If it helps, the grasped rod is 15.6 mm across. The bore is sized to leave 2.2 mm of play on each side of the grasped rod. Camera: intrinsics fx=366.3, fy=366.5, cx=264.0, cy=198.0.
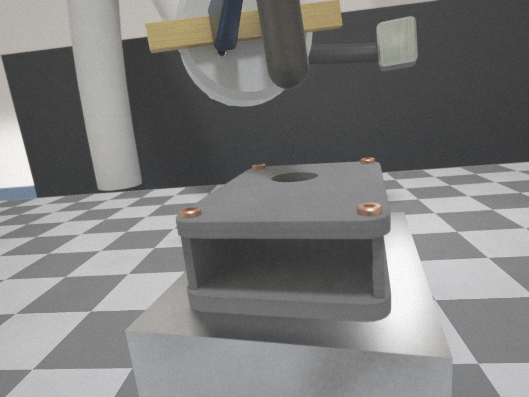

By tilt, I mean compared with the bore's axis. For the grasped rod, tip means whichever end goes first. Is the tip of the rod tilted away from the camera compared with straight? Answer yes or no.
no
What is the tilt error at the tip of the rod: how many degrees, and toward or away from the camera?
6° toward the camera
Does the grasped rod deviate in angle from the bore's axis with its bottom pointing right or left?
right
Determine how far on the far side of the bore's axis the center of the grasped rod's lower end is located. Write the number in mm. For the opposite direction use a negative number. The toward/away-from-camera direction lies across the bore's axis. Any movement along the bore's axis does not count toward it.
-9.3
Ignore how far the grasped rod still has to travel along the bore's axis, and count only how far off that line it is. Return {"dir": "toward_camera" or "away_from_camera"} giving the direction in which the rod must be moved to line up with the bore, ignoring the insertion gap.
{"dir": "away_from_camera"}
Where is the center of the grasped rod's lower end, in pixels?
(291, 88)
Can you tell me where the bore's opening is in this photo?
(294, 176)
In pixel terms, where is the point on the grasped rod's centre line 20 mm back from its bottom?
(282, 33)
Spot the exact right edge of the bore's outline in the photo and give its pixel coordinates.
(317, 175)
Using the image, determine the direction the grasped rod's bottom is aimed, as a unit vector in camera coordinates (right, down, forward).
[0.17, 0.98, 0.14]
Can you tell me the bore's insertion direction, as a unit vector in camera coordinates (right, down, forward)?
[0.09, 0.96, 0.25]
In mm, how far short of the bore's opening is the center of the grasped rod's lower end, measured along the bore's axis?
35.8 mm
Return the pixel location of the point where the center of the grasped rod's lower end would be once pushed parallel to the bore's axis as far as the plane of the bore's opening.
(298, 181)
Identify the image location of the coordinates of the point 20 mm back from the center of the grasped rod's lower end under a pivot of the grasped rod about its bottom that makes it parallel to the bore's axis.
(287, 31)
